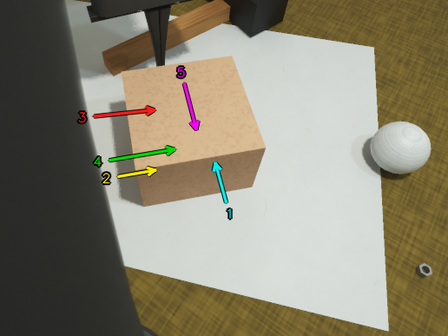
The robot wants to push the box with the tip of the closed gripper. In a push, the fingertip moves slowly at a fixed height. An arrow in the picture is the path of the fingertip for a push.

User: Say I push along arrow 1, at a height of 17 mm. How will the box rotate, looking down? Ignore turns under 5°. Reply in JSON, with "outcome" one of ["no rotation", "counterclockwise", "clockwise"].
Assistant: {"outcome": "counterclockwise"}
